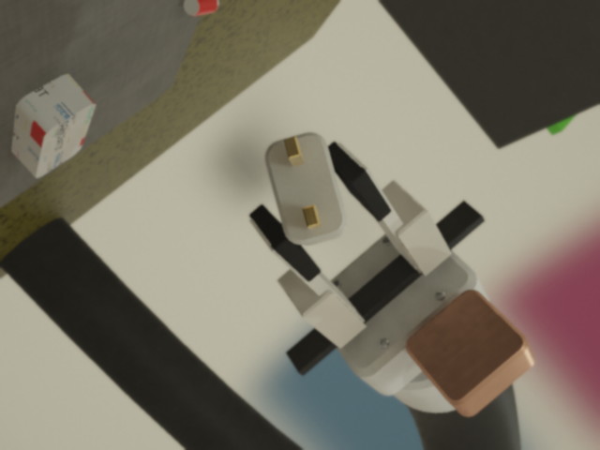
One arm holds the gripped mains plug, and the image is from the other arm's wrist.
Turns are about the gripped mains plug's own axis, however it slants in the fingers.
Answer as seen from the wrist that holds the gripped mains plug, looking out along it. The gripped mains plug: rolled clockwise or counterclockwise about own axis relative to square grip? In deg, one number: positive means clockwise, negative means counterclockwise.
-25
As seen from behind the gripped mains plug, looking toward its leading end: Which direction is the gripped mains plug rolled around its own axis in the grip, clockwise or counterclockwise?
Counterclockwise
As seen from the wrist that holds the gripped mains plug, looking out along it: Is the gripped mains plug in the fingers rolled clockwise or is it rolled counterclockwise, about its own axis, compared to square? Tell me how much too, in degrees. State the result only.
Counterclockwise, 25°
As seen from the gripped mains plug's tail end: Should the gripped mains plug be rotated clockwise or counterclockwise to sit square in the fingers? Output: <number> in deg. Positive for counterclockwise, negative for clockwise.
-25
